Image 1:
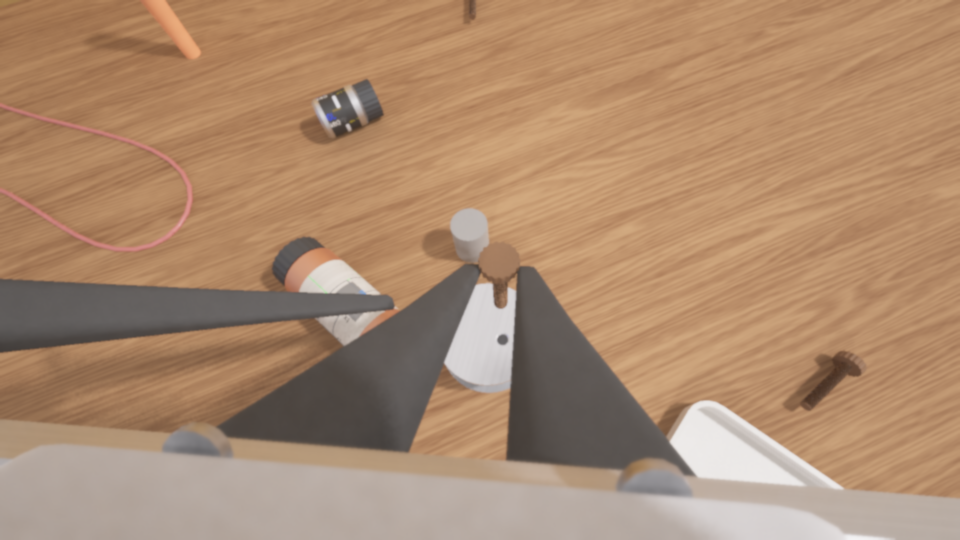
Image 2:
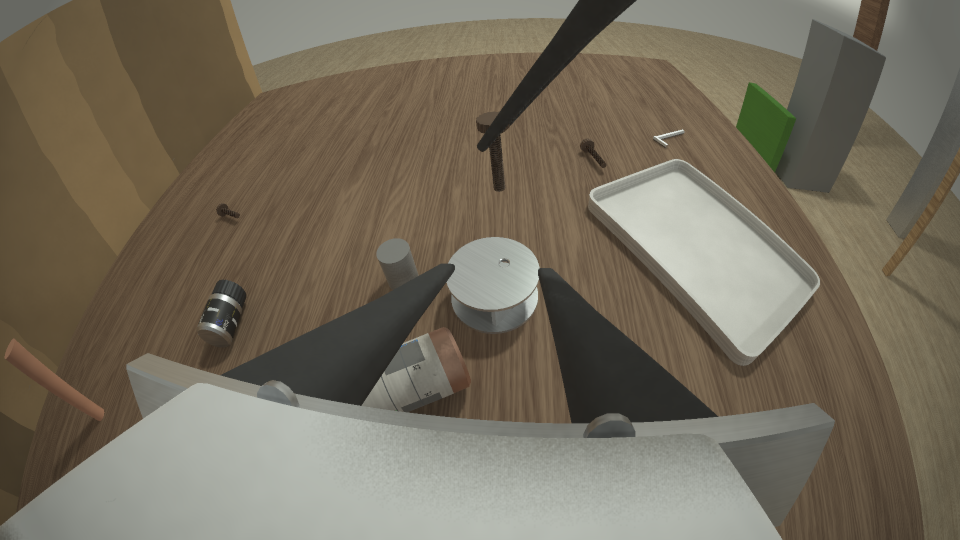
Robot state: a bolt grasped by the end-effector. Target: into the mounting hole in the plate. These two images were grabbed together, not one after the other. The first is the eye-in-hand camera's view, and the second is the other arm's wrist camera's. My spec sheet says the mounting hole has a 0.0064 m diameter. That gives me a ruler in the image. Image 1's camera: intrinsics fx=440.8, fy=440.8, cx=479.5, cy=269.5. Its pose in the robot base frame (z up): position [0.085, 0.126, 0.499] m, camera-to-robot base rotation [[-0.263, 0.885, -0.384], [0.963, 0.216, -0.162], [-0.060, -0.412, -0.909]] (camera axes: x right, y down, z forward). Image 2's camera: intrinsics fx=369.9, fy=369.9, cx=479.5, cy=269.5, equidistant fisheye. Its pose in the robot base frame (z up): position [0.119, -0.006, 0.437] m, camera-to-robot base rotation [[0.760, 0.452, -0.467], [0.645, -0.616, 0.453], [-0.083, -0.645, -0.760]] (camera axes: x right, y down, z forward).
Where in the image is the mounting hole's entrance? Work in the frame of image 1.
(502, 339)
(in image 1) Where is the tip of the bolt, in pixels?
(500, 302)
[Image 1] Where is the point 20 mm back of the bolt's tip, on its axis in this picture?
(500, 282)
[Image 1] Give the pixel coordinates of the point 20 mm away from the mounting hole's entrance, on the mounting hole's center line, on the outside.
(502, 328)
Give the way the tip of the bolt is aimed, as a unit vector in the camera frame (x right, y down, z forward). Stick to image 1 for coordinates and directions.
[0.06, 0.44, 0.89]
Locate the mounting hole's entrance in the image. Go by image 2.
(504, 262)
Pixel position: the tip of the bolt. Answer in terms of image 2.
(499, 188)
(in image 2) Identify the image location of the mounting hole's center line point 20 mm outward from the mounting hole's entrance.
(502, 239)
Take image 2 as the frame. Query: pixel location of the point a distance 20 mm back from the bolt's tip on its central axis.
(496, 154)
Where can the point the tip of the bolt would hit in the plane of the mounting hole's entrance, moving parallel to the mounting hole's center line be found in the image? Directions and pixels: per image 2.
(503, 262)
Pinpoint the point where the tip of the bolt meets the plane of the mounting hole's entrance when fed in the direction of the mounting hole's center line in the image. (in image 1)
(502, 338)
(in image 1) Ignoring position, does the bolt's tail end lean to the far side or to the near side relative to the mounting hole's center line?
Far side
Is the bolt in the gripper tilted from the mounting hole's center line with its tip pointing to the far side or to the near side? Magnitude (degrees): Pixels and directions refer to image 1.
Near side, 2°
